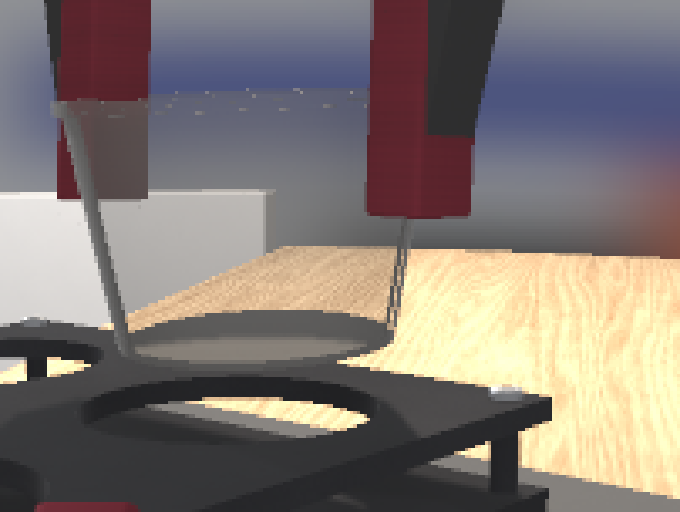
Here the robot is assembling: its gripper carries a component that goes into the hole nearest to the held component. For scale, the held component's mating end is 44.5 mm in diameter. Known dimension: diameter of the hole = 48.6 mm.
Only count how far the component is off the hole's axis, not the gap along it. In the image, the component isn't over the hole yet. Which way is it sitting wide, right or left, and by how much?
Right, 5 mm

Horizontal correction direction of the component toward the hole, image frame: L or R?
L

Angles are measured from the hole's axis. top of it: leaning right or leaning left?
left

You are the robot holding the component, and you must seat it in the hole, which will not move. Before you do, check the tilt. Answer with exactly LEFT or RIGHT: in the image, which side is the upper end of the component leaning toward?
LEFT

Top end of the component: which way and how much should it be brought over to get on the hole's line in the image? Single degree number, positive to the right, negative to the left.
1.7°

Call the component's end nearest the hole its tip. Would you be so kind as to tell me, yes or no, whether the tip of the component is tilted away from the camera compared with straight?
Yes
